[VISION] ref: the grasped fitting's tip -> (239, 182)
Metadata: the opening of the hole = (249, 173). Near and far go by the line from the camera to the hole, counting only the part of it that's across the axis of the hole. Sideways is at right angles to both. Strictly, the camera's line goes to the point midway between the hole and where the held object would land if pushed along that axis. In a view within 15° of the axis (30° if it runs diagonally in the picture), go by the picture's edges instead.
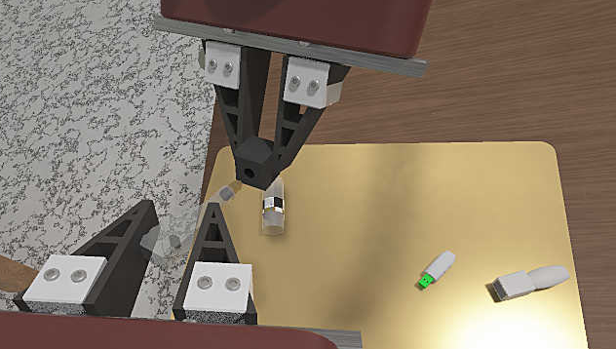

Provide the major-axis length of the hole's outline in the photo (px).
12 px
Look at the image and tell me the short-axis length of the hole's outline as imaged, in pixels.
8 px
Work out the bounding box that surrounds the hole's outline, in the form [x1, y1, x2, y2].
[244, 168, 254, 178]
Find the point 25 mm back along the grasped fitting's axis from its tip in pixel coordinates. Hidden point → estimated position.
(204, 212)
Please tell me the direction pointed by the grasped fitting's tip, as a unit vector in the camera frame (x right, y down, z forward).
[0.53, -0.56, 0.63]
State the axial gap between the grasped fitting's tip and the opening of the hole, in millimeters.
11.5 mm
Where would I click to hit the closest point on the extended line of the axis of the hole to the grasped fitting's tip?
(236, 186)
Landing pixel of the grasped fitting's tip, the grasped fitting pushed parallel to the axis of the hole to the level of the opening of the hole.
(252, 169)
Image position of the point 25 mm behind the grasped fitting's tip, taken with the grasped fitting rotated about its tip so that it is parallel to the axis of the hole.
(208, 216)
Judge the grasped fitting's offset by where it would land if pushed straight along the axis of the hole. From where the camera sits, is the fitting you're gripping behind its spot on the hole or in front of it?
In front
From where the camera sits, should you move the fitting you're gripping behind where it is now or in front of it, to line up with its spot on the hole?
Behind
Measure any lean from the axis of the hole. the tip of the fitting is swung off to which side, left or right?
right
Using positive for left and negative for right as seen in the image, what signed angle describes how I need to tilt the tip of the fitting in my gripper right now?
5.5°
